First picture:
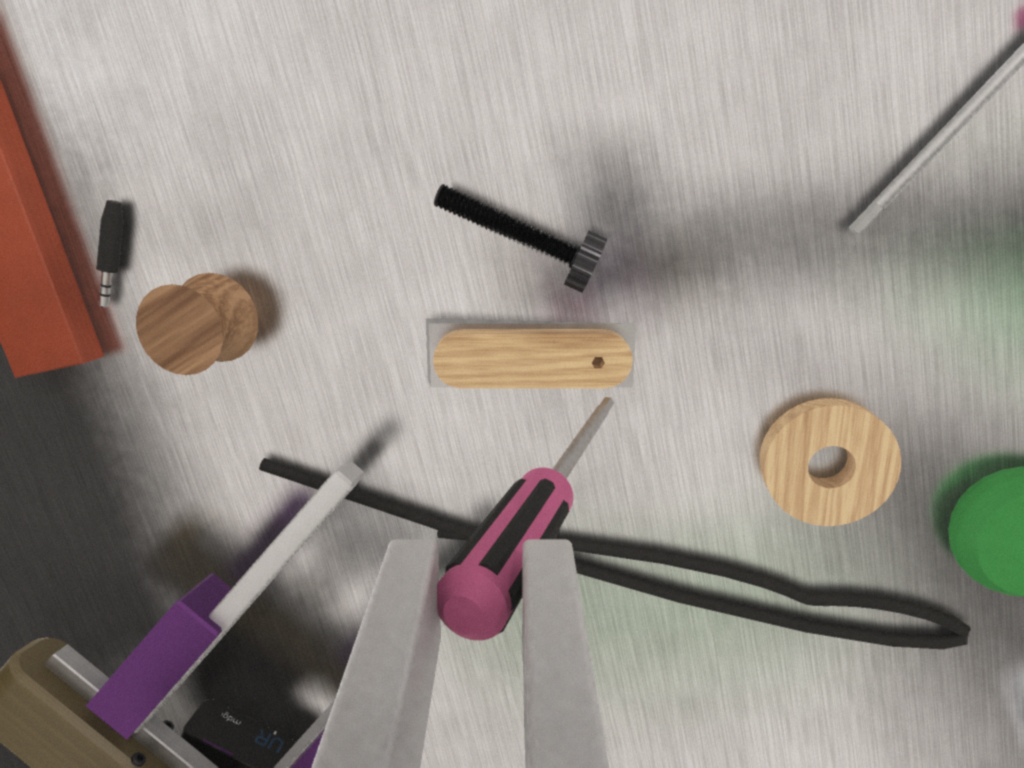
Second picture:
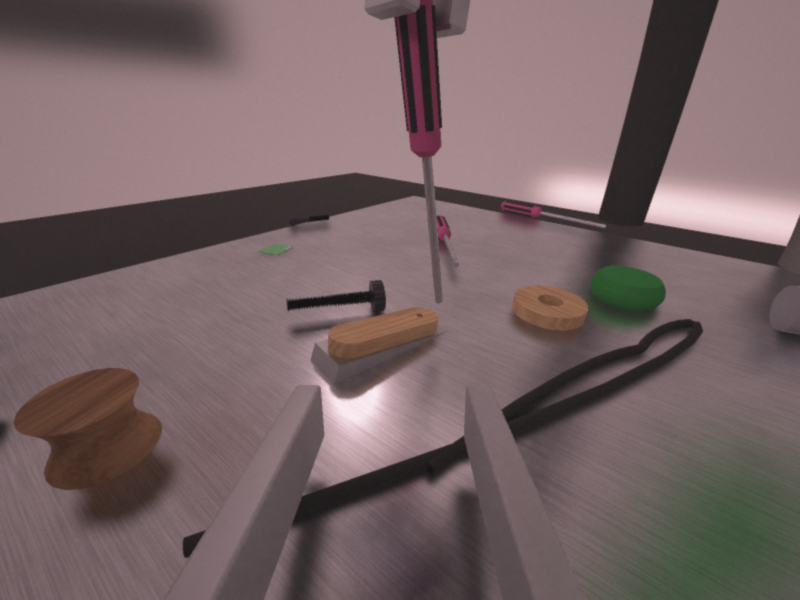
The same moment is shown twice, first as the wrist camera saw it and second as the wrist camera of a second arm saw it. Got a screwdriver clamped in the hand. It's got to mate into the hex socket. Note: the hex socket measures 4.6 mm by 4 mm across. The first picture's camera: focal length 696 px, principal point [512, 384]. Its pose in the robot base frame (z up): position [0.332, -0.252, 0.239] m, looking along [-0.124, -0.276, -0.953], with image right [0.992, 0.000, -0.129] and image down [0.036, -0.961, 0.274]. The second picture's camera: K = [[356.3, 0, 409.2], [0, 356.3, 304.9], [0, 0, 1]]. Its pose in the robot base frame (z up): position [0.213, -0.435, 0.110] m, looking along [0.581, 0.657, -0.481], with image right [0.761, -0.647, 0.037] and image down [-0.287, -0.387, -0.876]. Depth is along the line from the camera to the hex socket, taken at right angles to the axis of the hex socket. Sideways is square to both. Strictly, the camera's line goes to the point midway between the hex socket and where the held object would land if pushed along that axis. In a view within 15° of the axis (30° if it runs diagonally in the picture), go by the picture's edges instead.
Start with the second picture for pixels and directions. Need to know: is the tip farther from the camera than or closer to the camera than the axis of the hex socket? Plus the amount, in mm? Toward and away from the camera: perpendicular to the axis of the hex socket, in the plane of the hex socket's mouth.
5.3 mm closer

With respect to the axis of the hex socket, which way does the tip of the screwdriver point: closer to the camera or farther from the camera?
farther

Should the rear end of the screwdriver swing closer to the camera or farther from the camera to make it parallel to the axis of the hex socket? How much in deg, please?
13° farther

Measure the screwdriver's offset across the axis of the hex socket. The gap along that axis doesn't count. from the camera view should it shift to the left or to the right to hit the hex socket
to the left

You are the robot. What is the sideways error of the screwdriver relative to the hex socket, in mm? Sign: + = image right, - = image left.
+8.8 mm

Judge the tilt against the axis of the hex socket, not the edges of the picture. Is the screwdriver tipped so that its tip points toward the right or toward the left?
Its tip points toward the right.

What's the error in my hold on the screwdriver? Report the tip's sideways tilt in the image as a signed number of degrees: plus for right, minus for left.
13°
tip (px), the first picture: [607, 402]
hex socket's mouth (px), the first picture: [598, 362]
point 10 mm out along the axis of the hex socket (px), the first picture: [601, 370]
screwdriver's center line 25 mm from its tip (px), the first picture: [592, 425]
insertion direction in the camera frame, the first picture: [0.00, -0.28, 0.96]
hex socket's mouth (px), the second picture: [420, 315]
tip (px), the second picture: [439, 301]
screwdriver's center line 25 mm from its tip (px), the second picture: [435, 259]
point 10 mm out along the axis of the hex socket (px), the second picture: [422, 299]
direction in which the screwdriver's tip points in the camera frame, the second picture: [0.12, 0.82, 0.57]
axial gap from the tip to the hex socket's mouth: 12.3 mm
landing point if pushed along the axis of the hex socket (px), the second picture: [435, 322]
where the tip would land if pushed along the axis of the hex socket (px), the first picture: [603, 391]

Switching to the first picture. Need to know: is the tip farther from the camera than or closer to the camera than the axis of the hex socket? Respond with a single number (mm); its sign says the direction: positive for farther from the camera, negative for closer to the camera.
10.0
